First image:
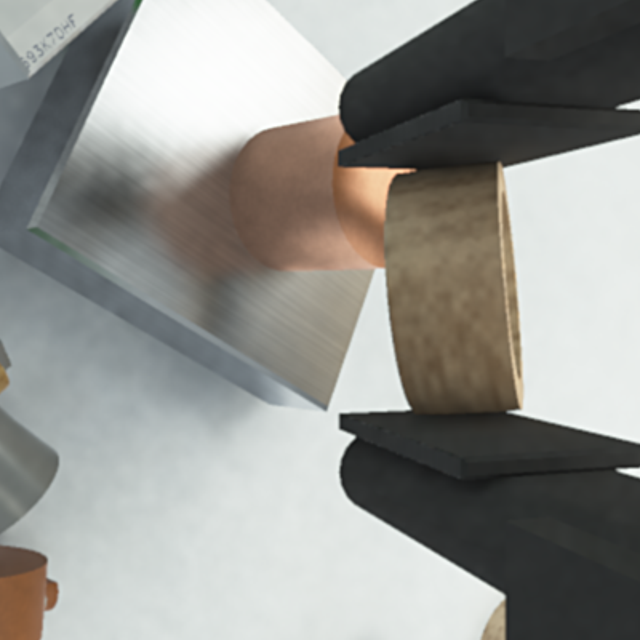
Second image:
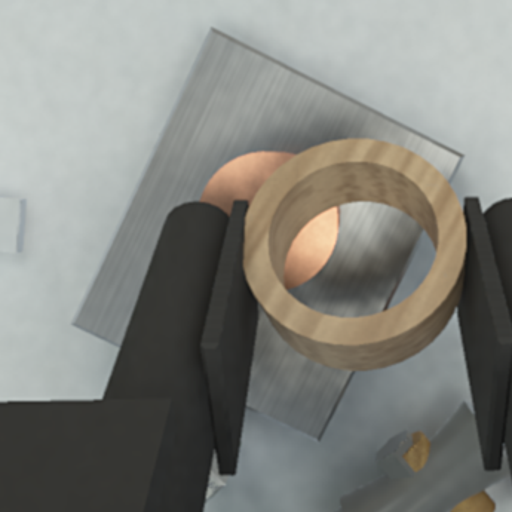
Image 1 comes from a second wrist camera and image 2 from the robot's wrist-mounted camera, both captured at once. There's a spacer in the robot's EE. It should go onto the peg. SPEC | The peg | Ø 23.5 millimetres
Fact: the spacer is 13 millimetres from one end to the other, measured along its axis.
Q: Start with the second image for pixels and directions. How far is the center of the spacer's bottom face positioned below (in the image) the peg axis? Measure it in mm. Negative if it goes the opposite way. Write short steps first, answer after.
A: Leading end at (360, 271), peg at (267, 222)
Gap along the axis ≈ 9.5 mm
Pushed straight on, it lands at (360, 264)
Its miss has a component of 41.5 px down in the image
Scale that way ≈ 5.96 px/mm
Offset = 41.5 / 5.96 = 7.0 mm
So: 7.0
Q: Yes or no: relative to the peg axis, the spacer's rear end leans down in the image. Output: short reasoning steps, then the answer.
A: Leading end at (360, 271)
10 mm back along its center line: (355, 246)
If it were straight, that would be at (361, 280)
The difference has a component of 33.7 px up in the image
At about 6.82 px/mm, that's 33.7 / 6.82 = 4.9 mm
Its rear end leans asin(4.9 / 10) = 29° that way, so its leading end points down in the image
So: no
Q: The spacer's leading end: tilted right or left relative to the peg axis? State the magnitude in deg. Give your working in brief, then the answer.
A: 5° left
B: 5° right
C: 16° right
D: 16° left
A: Leading end at (360, 271)
10 mm back along its center line: (355, 246)
If it were straight, that would be at (361, 280)
The difference has a component of 6.3 px left
At about 6.87 px/mm, that's 6.3 / 6.87 = 0.9 mm
Its rear end leans asin(0.9 / 10) = 5° that way, so its leading end points right
So: B
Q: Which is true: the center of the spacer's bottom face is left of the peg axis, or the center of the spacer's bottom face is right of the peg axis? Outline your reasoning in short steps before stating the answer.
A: Leading end at (360, 271), peg at (267, 222)
Gap along the axis ≈ 9.5 mm
Pushed straight on, it lands at (360, 264)
Its miss has a component of 92.9 px right
Scale that way ≈ 6.0 px/mm
Offset = 92.9 / 6.0 = 15.5 mm
So: right
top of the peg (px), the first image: (387, 188)
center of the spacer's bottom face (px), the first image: (408, 294)
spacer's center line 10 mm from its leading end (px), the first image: (484, 287)
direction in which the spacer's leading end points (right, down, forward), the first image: [-0.95, 0.08, 0.30]
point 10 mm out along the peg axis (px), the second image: (260, 227)
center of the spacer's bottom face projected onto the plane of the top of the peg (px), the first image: (354, 294)
